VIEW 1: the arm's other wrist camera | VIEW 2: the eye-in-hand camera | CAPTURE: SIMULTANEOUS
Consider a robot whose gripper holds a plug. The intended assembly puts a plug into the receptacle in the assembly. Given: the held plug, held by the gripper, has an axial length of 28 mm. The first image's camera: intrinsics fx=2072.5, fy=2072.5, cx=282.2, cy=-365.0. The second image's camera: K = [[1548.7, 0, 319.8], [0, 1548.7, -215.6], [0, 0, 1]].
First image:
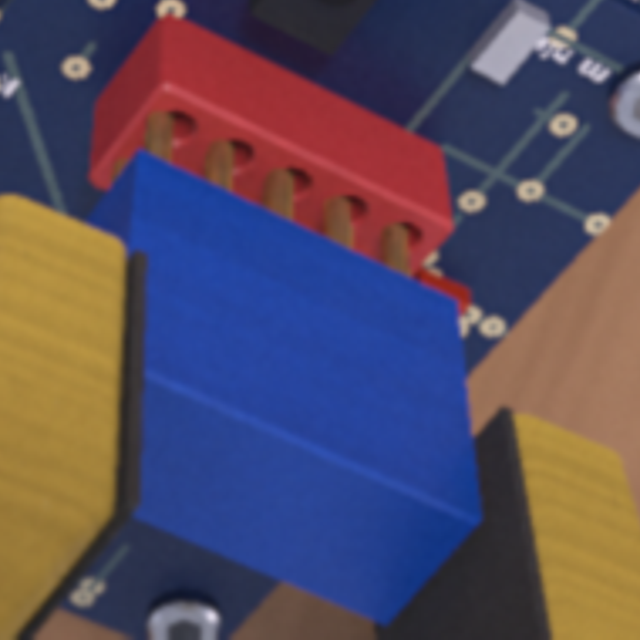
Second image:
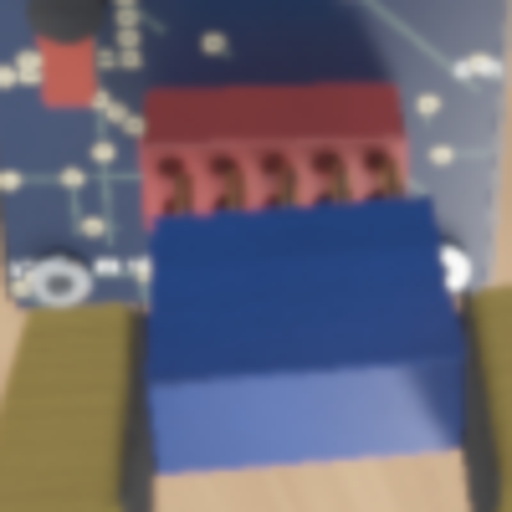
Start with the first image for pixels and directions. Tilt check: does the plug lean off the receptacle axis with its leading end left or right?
Right
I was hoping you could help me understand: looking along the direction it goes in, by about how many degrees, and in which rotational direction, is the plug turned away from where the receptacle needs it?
2° counterclockwise
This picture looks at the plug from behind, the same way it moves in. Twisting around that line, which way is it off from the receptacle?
Counterclockwise.
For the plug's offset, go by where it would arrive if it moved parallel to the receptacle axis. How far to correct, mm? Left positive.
-0.9 mm
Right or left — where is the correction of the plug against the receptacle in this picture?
Right
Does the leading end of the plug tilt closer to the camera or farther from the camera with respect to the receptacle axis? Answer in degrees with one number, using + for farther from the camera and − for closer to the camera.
1
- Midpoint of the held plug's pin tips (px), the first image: [261, 201]
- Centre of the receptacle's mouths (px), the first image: [273, 206]
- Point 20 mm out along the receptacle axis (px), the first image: [280, 413]
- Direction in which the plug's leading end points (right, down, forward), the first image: [0.00, -0.43, 0.90]
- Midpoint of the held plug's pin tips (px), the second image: [288, 192]
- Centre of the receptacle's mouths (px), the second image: [275, 186]
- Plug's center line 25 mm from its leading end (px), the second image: [307, 392]
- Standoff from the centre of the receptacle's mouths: 0.5 mm
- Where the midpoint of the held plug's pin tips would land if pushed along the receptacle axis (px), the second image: [288, 188]
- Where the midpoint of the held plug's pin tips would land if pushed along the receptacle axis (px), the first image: [261, 196]
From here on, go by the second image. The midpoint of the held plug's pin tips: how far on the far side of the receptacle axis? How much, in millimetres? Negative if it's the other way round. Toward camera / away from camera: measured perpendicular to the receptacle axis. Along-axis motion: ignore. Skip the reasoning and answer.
0.3
